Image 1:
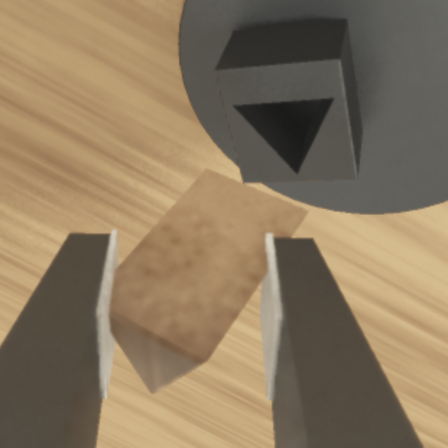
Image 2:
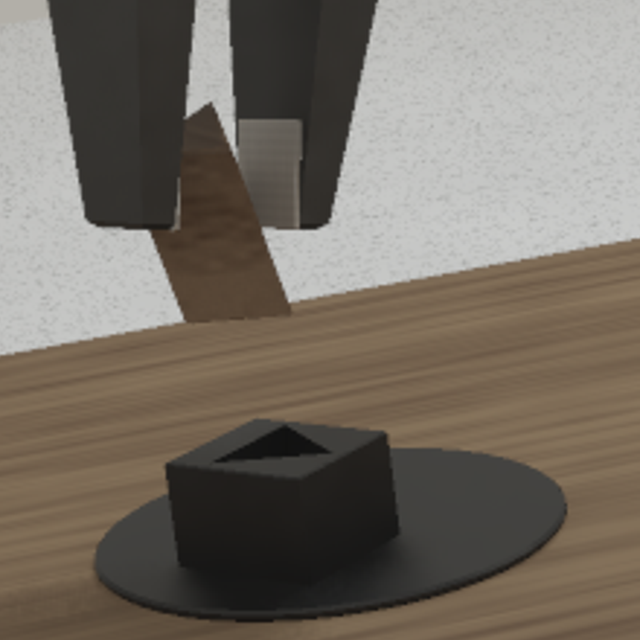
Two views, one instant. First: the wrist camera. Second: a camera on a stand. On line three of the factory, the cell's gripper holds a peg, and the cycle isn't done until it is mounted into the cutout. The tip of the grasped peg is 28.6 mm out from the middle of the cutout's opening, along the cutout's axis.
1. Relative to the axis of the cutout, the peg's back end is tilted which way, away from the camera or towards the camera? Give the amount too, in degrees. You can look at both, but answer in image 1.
away, 8°
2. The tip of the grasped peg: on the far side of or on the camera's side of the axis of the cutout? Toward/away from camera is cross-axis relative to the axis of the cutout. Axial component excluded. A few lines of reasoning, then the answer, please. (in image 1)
Image 1: leading end at [257, 210], cutout at [287, 127]
Image 2: leading end at [251, 302], cutout at [275, 446]
Let g be the gap along the axis, d the offset away from image 1's camera, and s the offset to the right in image 1
s ≈ -1.6 mm
In image 1 it looks 16.9 mm out along the axis: 0.57 g + 0.82 d + 0.01 s = 16.9
In image 2 it looks 26.8 mm out along the axis: 0.95 g - 0.26 d + 0.14 s = 26.8
Solving: g = 28.6 mm, d = 0.7 mm
Answer: far side
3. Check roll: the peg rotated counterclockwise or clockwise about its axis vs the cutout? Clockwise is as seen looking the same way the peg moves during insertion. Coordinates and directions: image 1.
clockwise
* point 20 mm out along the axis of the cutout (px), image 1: [273, 181]
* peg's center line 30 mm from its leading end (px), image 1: [168, 326]
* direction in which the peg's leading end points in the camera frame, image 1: [0.51, -0.54, 0.68]
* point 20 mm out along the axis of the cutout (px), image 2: [262, 343]
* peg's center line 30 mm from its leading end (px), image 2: [199, 164]
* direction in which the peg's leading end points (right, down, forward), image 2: [0.30, 0.83, 0.47]
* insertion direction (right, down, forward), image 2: [0.12, 0.96, 0.23]
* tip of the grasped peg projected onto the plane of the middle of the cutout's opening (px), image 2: [270, 450]
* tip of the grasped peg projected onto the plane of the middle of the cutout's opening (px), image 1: [279, 128]
